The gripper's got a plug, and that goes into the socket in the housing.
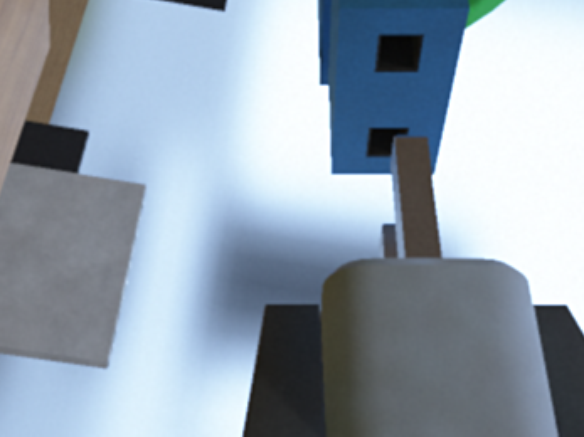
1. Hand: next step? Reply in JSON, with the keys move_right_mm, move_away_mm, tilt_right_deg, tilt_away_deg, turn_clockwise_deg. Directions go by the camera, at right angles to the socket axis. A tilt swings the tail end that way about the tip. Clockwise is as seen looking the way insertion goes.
{"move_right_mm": 0.0, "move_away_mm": 0.0, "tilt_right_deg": 0, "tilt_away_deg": 0, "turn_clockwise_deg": 0}
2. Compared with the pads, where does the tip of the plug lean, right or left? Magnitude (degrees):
0 degrees
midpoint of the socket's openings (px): (392, 100)
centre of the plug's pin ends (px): (400, 192)
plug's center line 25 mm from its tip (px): (419, 397)
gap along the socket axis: 14.3 mm
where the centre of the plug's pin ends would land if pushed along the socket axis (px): (392, 100)
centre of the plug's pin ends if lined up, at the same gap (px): (400, 192)
